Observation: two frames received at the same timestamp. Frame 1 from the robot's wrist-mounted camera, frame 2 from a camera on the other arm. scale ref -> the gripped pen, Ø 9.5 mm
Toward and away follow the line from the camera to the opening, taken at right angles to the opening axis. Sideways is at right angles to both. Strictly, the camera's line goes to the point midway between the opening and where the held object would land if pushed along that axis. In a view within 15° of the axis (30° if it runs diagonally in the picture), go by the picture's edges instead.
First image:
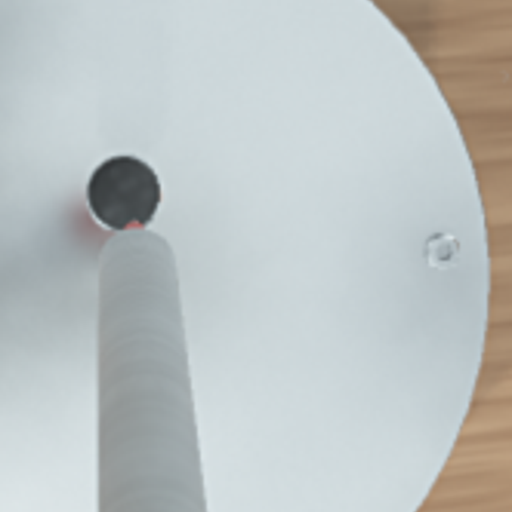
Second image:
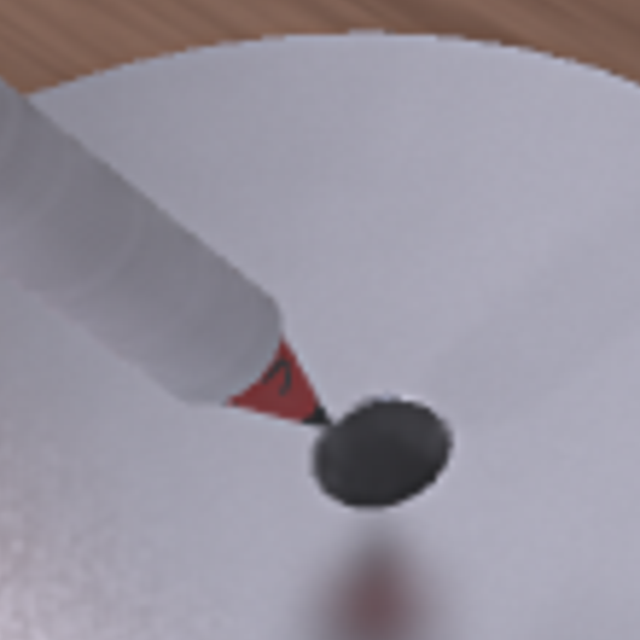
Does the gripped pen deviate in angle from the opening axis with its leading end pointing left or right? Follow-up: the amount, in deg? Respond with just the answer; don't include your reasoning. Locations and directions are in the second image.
Right, 17°

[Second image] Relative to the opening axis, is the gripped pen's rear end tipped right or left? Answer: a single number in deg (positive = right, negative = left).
-17

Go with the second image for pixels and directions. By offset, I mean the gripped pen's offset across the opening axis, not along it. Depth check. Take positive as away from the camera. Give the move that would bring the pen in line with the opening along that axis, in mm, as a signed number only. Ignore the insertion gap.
+1.0

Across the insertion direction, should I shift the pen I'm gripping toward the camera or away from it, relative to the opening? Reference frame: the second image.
I should shift it away from the camera.
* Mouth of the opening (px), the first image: x=124, y=193
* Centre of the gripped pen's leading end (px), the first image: x=134, y=223
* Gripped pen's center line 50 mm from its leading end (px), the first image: x=147, y=437
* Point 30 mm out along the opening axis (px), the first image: x=166, y=227
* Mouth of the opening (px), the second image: x=381, y=450
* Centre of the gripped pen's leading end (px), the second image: x=324, y=422
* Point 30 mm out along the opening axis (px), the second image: x=258, y=208
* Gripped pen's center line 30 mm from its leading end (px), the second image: x=50, y=216
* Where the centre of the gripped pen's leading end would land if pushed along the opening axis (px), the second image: x=353, y=475
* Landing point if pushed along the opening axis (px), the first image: x=125, y=214
